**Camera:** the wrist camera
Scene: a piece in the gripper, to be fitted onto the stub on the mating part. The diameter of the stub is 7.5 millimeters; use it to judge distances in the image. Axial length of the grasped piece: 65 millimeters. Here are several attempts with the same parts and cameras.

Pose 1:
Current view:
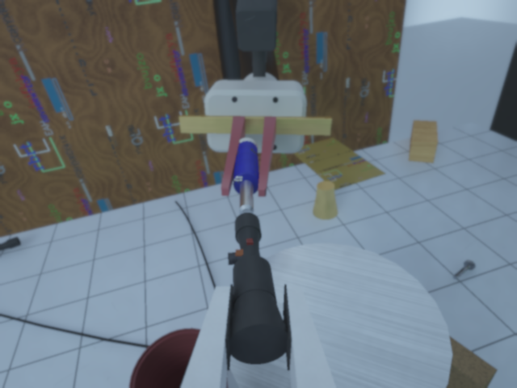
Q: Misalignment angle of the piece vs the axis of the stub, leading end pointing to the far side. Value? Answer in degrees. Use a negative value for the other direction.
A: -1

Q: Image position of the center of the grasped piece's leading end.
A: (247, 222)

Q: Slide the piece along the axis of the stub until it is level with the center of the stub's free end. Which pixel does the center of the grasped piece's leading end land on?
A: (247, 210)

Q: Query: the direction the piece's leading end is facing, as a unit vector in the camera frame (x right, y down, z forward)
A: [-0.09, -0.50, 0.86]

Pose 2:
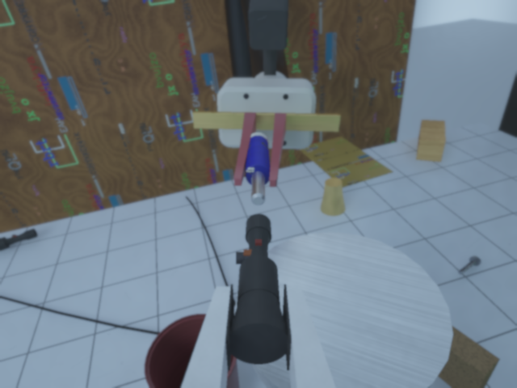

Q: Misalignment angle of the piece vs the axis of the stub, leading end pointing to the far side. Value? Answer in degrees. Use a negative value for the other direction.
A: 0

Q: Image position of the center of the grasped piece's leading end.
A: (258, 223)

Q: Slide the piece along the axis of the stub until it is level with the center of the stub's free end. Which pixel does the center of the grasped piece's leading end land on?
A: (258, 200)

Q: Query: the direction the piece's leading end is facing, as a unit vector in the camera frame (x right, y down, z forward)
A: [0.00, -0.49, 0.87]

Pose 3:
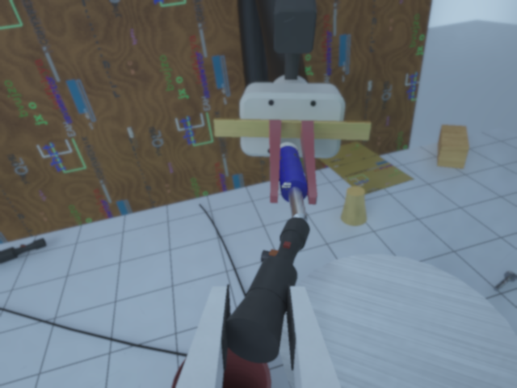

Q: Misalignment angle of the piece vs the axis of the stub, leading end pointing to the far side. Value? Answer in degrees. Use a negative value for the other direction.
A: 5

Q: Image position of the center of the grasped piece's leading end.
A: (297, 227)

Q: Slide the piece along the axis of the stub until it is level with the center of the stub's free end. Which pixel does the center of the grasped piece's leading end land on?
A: (296, 221)

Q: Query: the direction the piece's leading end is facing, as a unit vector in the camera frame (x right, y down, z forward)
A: [0.32, -0.45, 0.83]

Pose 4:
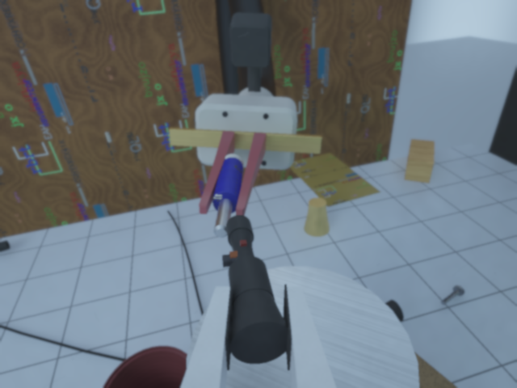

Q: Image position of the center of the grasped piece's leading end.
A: (238, 225)

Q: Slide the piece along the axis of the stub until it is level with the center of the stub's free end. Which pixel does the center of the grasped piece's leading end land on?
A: (239, 220)

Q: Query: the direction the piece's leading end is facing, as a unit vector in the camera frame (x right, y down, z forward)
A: [-0.16, -0.47, 0.87]

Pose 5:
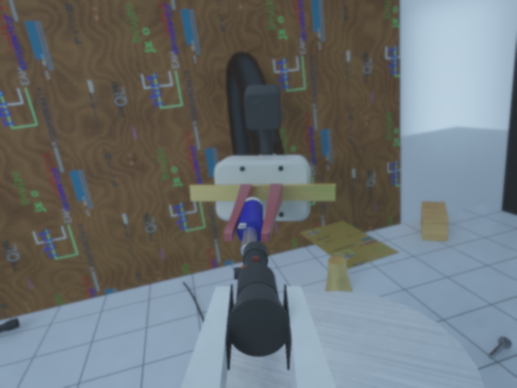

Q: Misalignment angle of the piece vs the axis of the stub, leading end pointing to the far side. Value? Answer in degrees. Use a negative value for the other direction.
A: 2

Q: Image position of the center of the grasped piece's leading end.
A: (255, 252)

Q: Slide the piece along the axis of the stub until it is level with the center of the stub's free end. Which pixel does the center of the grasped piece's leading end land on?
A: (255, 251)

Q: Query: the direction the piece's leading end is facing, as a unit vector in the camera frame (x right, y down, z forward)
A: [-0.03, -0.18, 0.98]

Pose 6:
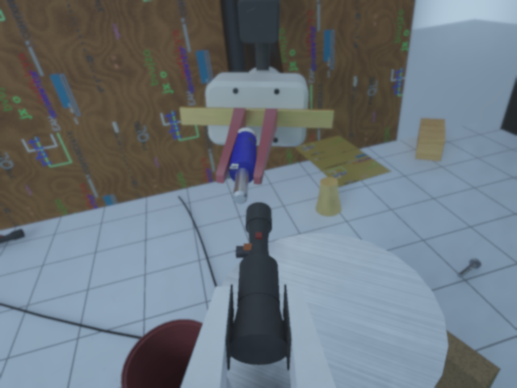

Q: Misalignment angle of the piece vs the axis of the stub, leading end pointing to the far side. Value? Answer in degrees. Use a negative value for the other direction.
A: -9

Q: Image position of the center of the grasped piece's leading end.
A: (258, 211)

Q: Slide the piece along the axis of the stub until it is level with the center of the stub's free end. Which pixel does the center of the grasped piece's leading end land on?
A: (258, 198)

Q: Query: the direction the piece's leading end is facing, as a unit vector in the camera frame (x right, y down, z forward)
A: [0.00, -0.62, 0.79]

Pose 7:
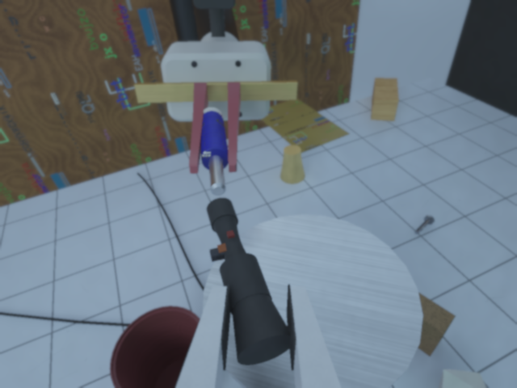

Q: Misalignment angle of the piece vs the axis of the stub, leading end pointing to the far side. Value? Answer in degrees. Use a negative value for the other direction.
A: -8

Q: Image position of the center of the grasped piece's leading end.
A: (219, 206)

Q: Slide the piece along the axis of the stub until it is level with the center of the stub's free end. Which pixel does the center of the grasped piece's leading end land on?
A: (217, 188)

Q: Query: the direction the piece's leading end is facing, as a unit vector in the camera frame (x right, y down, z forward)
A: [-0.30, -0.67, 0.68]

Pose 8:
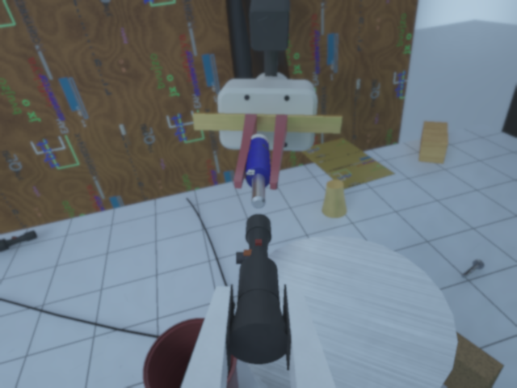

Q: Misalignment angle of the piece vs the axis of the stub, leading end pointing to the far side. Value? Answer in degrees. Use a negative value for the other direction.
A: 0

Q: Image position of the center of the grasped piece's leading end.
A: (258, 223)

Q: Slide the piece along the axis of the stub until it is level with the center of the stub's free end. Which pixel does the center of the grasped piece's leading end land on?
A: (258, 203)

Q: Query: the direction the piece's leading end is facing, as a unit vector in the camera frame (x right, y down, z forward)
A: [0.00, -0.49, 0.87]
